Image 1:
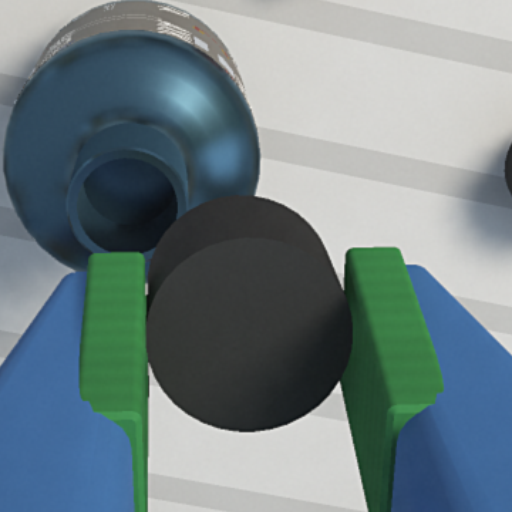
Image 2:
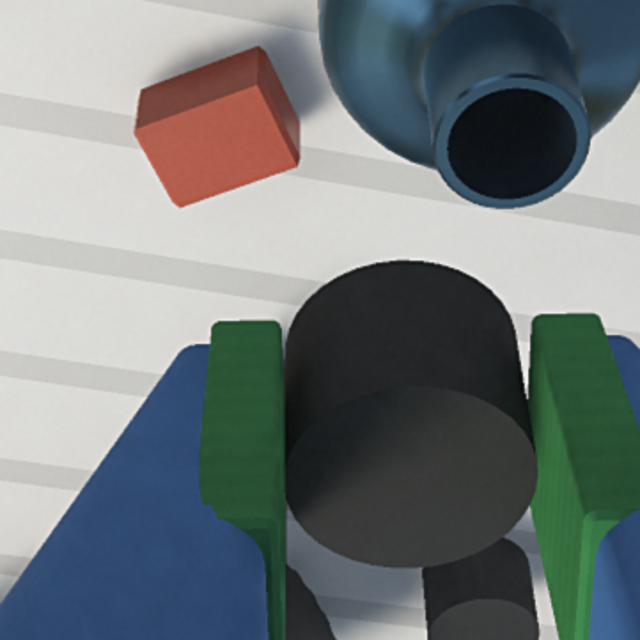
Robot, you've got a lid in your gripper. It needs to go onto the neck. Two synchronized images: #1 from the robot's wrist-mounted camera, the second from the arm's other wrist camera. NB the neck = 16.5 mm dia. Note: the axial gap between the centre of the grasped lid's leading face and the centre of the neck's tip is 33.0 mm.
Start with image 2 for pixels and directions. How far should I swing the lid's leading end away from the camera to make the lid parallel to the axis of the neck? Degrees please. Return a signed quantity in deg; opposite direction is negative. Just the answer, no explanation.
1
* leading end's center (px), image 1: [239, 284]
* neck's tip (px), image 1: [127, 207]
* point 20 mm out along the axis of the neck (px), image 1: [122, 252]
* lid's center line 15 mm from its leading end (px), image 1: [248, 332]
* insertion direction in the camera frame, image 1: [-0.02, -0.34, 0.94]
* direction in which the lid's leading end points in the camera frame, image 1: [-0.03, -0.33, 0.94]
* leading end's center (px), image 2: [400, 351]
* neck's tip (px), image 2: [512, 145]
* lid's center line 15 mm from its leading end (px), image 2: [410, 469]
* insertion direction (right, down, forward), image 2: [-0.03, -0.65, 0.76]
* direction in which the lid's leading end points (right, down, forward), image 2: [-0.03, -0.65, 0.76]
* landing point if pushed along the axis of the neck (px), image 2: [384, 149]
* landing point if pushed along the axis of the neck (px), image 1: [226, 203]
